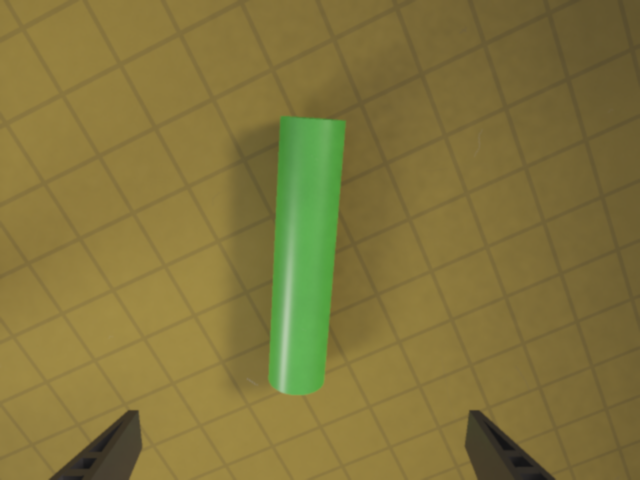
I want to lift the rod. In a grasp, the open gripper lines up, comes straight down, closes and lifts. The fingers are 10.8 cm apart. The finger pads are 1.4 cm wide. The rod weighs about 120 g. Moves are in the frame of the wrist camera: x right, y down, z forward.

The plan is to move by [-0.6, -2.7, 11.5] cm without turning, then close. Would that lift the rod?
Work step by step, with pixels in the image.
Open fingertips: [208, 300] and [393, 301]
Their height above the table: 1.5 cm
Way in: clear.
The fingers overlap it by 1.9 cm from their tips.
Width at the pads: 3.4 cm
Once gripped, the pads press on it head-on.
Weight: about 120 g
Center of mass: [304, 259], 2.6 cm horizontally from the middle of where it's gripped
The pads can hold that.
Answer: Yes
